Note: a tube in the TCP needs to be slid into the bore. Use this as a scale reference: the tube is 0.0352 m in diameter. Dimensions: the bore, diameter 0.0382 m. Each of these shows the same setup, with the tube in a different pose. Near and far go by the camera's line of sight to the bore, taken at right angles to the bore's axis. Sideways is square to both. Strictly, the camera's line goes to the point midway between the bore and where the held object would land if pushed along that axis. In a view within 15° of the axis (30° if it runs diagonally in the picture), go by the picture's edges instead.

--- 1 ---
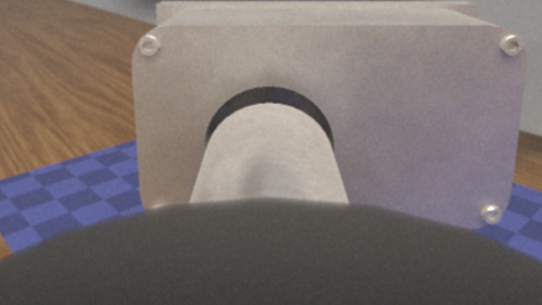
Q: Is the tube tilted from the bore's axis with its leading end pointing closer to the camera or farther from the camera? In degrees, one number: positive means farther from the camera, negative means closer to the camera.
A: 0
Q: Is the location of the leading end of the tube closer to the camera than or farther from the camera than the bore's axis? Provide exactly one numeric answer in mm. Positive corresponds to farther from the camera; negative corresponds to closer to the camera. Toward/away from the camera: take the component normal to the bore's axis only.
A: 0.0
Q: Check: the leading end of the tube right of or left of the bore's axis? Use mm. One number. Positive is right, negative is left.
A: 0.0

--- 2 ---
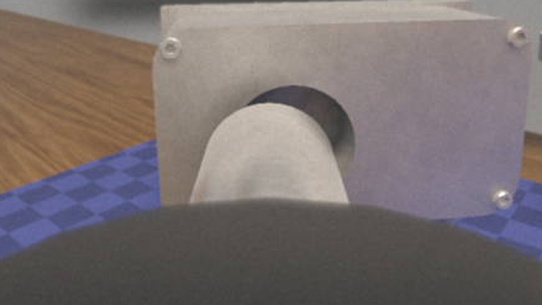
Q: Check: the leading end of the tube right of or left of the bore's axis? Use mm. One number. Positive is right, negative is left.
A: -7.6

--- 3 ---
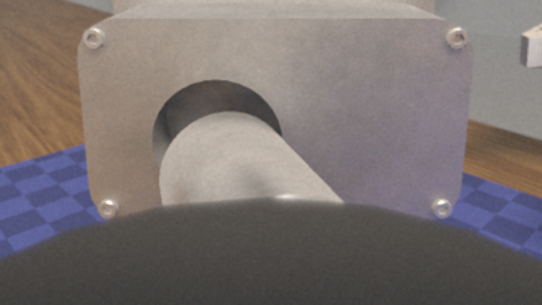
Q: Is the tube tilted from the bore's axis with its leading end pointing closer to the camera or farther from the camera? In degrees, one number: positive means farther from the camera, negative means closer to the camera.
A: 7
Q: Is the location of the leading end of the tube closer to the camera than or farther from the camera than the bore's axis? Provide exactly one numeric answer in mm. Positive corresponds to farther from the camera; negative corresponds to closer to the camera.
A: 3.3
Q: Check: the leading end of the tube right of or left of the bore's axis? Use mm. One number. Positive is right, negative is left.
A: 4.3

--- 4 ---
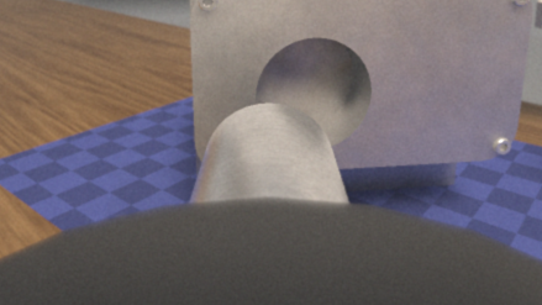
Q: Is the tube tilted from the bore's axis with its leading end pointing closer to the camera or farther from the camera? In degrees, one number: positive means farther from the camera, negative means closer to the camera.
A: 4
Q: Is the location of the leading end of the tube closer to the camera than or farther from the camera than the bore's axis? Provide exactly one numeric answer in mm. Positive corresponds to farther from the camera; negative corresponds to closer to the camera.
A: 2.4
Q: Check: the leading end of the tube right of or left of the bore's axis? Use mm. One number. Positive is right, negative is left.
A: -20.6

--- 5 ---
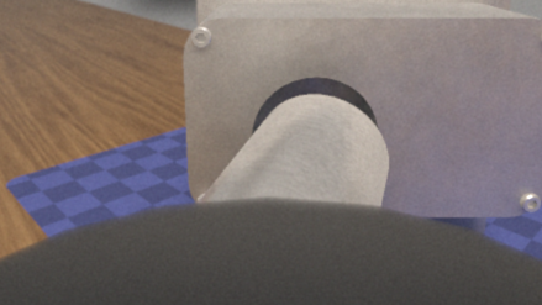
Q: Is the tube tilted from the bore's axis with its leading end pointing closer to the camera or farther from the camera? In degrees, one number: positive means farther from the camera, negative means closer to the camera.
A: -1
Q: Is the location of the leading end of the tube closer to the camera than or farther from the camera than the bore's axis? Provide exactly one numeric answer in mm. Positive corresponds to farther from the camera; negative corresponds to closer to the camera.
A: -2.2

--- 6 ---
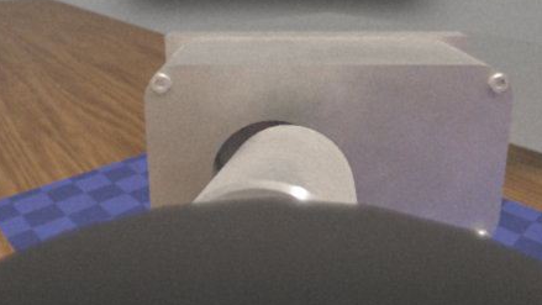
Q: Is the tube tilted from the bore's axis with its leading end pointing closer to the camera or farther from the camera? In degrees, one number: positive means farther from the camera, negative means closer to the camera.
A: 11
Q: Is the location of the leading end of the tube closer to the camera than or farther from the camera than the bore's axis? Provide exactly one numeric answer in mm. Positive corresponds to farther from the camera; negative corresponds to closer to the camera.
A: -5.7
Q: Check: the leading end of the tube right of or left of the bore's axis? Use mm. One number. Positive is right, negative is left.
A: 4.8

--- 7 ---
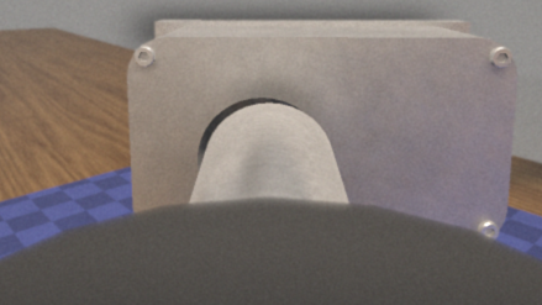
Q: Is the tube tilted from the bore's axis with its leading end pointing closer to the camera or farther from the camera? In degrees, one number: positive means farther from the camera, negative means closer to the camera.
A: -4
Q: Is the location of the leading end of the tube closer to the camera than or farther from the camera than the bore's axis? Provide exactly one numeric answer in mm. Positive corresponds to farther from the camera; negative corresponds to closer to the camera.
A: -2.9
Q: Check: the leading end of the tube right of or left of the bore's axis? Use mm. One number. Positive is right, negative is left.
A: 2.0

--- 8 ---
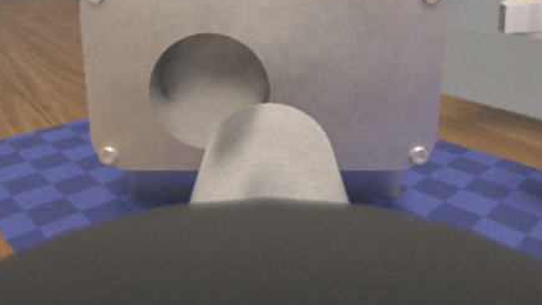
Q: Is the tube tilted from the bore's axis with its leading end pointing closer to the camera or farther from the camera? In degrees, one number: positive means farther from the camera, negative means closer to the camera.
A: 0
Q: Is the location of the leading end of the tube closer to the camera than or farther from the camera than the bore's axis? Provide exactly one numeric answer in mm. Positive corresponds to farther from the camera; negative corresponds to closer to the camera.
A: 9.5
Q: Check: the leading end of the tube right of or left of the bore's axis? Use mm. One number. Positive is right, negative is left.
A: 20.8
